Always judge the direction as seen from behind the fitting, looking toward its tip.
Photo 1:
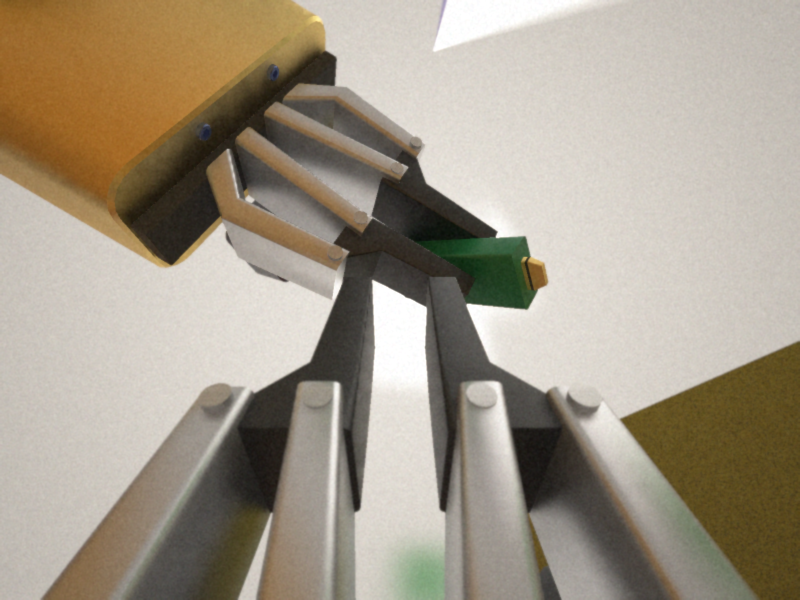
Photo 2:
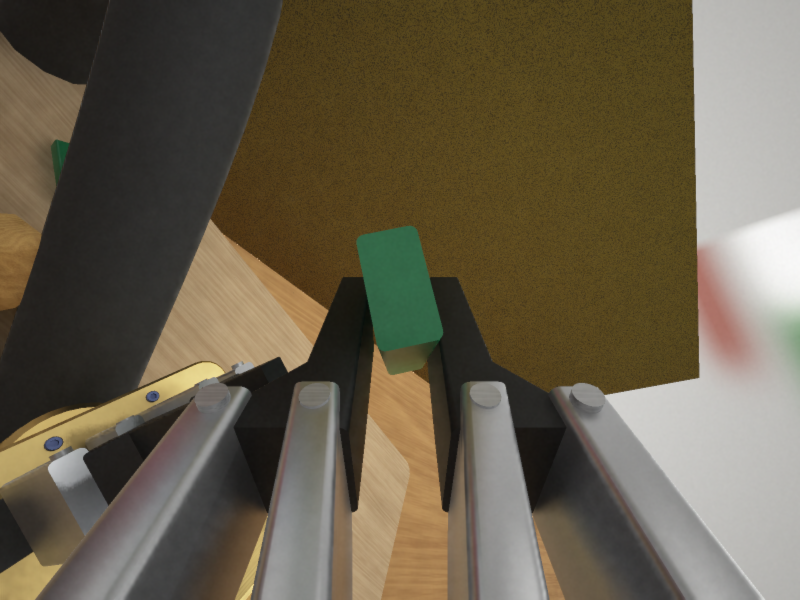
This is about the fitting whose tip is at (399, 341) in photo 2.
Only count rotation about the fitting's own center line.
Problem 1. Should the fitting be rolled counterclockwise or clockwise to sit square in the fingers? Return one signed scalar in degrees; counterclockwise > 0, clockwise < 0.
-12.3
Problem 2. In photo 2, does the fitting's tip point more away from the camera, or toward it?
Away
